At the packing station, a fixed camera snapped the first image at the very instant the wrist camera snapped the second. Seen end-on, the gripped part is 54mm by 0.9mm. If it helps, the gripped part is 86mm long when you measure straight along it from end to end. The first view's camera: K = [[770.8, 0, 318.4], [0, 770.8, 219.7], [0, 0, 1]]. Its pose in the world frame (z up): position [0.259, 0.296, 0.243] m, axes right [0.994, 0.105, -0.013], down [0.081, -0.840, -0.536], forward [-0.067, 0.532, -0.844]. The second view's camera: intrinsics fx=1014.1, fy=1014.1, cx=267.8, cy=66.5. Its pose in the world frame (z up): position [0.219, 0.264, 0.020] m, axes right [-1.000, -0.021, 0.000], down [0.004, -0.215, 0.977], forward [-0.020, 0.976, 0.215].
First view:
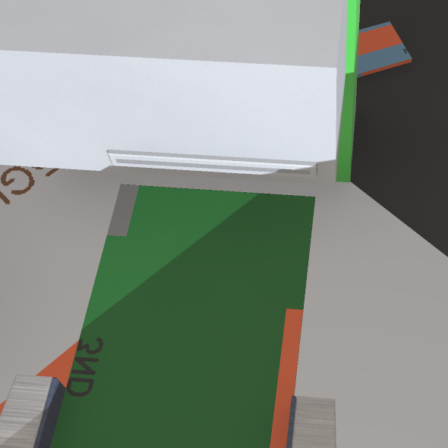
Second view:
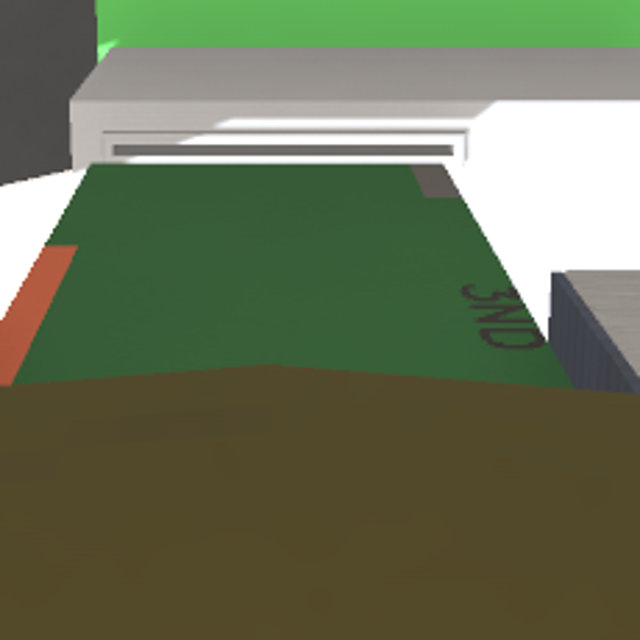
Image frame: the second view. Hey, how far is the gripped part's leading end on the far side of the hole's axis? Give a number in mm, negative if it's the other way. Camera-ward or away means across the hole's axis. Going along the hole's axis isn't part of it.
-0.2
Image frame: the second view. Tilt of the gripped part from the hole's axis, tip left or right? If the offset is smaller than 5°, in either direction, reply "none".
none
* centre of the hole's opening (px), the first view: (212, 166)
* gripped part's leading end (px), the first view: (217, 190)
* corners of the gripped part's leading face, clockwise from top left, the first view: (125, 184), (310, 196), (310, 197), (126, 185)
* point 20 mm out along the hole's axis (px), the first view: (200, 227)
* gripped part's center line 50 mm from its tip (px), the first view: (185, 362)
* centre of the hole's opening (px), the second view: (283, 150)
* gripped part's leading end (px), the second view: (266, 165)
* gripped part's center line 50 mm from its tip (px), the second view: (267, 306)
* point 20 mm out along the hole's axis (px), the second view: (285, 192)
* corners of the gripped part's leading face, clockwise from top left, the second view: (99, 163), (433, 162), (433, 168), (100, 168)
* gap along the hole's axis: 8.0 mm
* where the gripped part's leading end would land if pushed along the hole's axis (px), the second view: (267, 150)
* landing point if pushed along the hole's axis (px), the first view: (221, 167)
